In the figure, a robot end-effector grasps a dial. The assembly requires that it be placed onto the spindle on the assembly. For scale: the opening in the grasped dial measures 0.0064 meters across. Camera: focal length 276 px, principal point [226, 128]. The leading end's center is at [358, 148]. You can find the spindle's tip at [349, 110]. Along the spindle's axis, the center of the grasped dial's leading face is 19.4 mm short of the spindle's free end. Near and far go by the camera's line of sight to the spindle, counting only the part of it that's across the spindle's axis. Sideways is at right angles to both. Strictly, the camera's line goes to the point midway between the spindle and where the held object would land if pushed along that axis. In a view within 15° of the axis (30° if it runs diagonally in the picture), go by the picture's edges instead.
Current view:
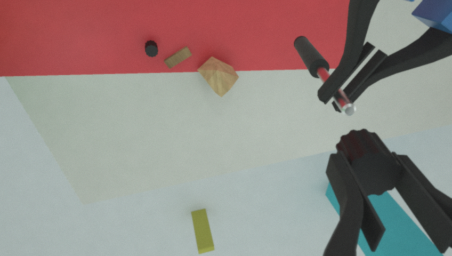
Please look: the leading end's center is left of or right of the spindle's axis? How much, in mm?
left, 5 mm
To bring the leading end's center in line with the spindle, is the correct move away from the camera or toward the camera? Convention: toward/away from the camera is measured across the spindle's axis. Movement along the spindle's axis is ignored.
toward
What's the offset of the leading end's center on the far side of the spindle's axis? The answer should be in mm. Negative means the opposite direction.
6
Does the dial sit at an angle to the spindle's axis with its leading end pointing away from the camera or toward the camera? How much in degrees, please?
away, 6°
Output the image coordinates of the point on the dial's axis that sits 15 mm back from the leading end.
[369, 168]
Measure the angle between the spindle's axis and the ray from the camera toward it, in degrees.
30°
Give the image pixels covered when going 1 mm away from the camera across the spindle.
2.0
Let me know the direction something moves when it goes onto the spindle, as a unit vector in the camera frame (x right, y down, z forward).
[0.10, -0.47, 0.88]
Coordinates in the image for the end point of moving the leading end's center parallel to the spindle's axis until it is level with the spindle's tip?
[344, 125]
